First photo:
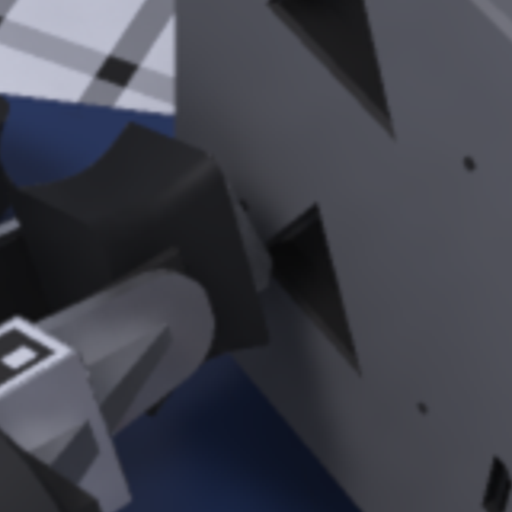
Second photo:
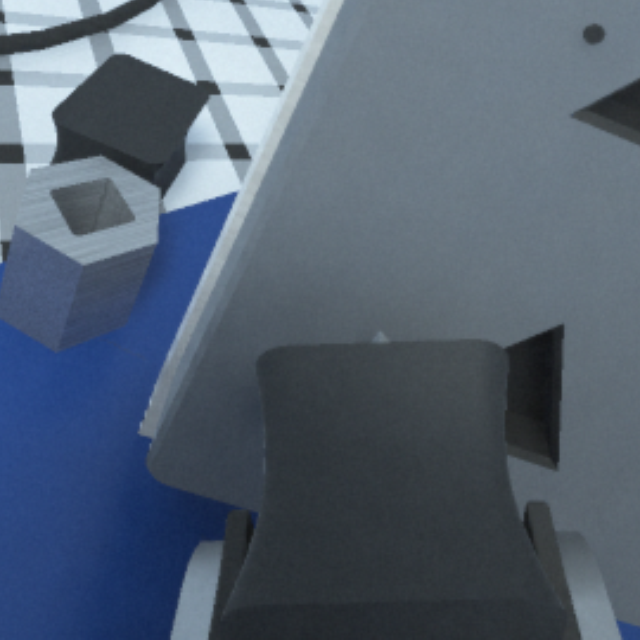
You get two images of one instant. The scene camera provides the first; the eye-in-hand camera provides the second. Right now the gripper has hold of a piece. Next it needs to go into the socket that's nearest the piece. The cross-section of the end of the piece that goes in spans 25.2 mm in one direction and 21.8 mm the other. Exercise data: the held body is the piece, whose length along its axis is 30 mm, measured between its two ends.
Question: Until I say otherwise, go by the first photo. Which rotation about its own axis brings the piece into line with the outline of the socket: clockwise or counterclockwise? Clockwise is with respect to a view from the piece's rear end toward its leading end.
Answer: clockwise
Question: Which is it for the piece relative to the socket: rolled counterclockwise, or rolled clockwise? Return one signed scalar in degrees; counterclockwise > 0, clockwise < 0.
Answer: 25.7
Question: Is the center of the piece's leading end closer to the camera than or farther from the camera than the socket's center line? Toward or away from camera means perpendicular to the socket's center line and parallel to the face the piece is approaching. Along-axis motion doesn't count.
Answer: farther
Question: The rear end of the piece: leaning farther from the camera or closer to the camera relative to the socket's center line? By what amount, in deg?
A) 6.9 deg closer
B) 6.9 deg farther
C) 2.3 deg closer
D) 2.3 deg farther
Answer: C
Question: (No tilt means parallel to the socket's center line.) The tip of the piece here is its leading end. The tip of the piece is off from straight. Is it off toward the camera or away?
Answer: away
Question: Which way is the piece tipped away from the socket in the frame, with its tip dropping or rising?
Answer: rising
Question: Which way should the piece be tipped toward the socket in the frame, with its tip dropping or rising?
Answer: dropping
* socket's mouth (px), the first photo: x=309, y=279
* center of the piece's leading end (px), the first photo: x=229, y=216
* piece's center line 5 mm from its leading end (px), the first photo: x=205, y=230
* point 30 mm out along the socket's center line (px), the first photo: x=154, y=360
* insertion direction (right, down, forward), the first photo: [0.82, -0.48, 0.32]
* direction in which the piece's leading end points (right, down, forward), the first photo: [0.77, -0.54, 0.34]
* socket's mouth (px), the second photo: x=493, y=404
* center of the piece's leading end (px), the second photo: x=382, y=388
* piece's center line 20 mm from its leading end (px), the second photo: x=389, y=566
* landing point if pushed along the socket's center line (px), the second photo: x=383, y=361
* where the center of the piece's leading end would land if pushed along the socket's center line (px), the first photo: x=249, y=206
